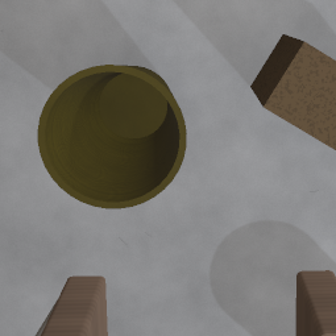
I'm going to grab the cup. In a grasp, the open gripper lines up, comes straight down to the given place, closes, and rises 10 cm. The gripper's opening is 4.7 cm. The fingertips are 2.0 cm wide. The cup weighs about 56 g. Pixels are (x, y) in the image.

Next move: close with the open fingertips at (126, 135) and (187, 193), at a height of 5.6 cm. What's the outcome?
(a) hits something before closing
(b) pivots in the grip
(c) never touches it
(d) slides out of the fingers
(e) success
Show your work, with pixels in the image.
Way in: clear.
The fingers overlap it by 2.8 cm from their tips.
Width at the pads: 0.9 cm
Once gripped, the pads press on it about 15° from head-on.
Weight: about 56 g
Center of mass: (125, 118), 3.2 cm horizontally from the middle of where it's gripped
The pads can hold that.
Answer: e
